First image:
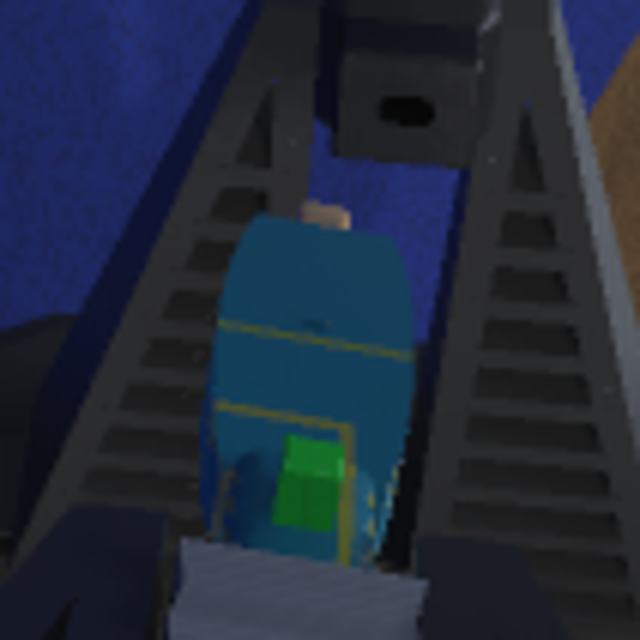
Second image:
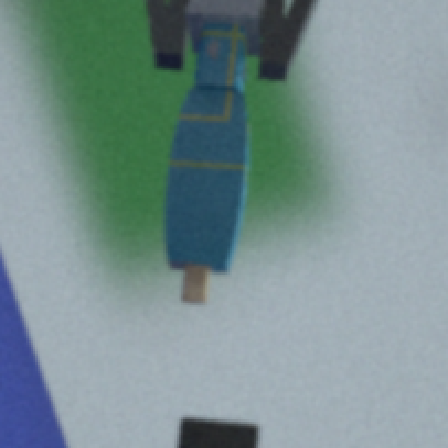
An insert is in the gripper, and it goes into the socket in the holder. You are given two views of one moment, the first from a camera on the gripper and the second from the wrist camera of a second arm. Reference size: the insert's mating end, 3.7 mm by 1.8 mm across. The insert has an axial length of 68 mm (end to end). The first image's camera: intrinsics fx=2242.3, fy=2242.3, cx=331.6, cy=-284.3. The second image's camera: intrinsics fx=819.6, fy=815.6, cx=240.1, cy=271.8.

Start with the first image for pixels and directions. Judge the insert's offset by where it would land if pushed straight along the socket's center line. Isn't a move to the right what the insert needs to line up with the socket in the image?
Yes

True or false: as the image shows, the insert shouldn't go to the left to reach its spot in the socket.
True
